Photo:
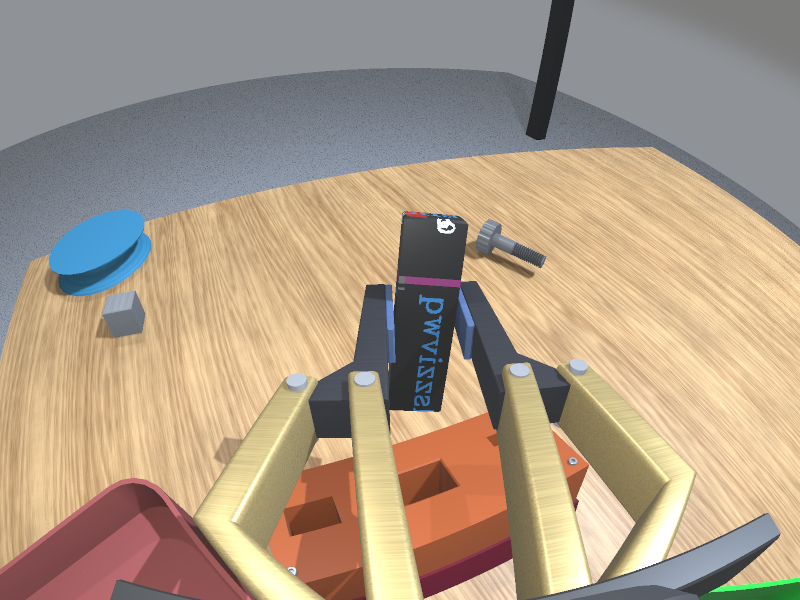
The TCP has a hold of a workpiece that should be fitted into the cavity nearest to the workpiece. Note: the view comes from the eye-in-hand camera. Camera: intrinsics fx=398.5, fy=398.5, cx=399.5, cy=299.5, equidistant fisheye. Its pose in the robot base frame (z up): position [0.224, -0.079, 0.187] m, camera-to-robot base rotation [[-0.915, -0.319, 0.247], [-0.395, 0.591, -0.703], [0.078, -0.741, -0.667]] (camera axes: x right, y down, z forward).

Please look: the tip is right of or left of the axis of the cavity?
Left
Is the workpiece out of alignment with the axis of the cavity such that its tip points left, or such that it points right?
Left
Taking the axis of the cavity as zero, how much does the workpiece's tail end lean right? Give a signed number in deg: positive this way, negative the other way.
7
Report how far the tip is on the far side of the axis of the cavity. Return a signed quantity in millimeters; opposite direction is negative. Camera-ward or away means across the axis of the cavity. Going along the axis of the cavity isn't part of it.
7
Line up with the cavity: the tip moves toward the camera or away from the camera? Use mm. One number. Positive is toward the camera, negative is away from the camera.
7
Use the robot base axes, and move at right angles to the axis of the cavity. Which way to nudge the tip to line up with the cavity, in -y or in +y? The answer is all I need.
+y
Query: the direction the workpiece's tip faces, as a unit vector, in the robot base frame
[-0.13, 0.34, -0.93]
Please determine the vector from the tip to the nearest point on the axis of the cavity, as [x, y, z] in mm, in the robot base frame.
[-5.2, 4.6, 2.3]
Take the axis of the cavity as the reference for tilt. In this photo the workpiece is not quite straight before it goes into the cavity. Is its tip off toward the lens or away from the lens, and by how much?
Toward the lens, 5°
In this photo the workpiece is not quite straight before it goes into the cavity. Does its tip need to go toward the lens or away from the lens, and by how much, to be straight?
Away from the lens, 5°
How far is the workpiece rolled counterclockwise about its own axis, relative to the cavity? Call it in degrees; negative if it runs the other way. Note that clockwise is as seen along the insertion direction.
-20
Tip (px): (412, 402)
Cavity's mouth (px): (423, 481)
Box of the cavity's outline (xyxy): [388, 458, 458, 505]
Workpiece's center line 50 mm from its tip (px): (428, 269)
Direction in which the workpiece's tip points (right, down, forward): [-0.09, 0.93, 0.35]
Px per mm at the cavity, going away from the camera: 1.8
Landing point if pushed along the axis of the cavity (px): (415, 469)
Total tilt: 9°
